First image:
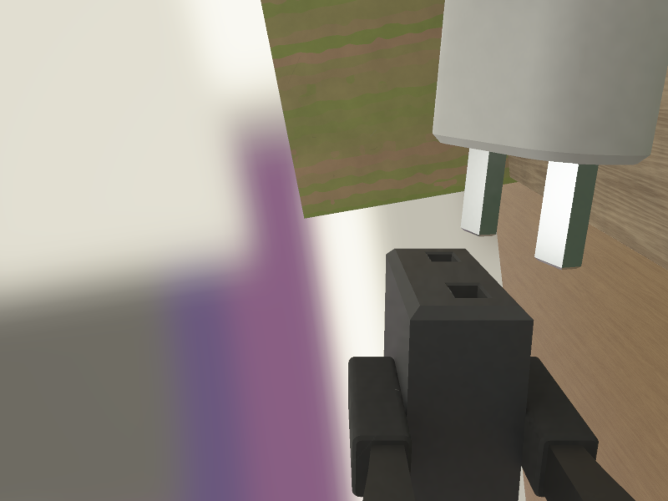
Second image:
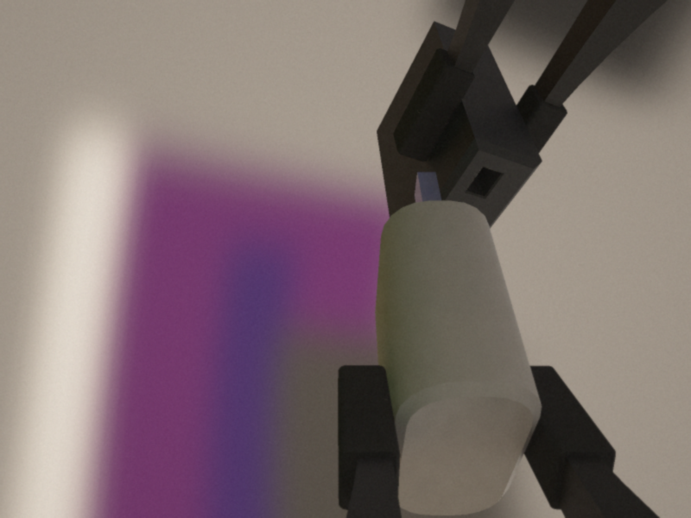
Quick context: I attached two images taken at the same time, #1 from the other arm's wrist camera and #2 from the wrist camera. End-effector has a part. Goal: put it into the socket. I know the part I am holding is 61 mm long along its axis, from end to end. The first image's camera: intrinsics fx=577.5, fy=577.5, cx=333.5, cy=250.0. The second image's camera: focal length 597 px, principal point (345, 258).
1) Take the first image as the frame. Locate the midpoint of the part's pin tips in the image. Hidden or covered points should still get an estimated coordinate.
(513, 247)
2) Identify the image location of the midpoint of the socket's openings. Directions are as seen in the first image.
(453, 271)
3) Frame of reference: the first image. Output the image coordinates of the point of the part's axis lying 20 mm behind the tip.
(529, 134)
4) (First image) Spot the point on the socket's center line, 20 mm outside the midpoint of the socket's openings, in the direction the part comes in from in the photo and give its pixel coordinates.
(459, 159)
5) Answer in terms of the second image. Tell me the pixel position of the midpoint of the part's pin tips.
(419, 220)
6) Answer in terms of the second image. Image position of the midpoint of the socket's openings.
(460, 216)
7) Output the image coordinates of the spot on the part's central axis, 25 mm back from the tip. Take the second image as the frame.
(432, 298)
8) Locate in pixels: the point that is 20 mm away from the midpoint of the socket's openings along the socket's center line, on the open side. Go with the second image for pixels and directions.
(476, 276)
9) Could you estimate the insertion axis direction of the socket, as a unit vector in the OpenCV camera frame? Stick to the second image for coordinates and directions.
[-0.05, -0.71, 0.70]
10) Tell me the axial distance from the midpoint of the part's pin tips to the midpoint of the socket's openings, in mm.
4.1
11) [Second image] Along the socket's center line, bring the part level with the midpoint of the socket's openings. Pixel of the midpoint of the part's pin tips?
(417, 209)
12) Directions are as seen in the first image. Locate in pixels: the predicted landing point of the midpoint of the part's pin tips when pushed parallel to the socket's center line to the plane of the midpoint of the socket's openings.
(512, 269)
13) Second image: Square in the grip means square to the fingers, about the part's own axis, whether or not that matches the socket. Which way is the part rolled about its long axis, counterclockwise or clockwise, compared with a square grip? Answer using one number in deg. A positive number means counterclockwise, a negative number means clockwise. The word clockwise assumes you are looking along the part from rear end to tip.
0
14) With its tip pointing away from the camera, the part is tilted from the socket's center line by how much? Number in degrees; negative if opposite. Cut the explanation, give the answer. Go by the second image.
3
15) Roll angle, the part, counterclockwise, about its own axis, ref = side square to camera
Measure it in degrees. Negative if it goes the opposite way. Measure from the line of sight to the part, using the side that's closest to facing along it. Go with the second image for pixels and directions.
-13
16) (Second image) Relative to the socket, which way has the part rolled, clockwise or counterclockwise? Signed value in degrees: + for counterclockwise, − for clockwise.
21
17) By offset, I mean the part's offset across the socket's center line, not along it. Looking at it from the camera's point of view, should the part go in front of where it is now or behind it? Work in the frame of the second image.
behind
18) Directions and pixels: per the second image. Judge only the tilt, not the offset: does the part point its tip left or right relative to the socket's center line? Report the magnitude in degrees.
1° right
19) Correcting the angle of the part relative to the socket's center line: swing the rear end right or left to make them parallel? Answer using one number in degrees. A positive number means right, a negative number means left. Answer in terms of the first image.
-3
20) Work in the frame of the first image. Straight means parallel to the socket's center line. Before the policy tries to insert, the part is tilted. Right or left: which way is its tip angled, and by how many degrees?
Left, 3 degrees
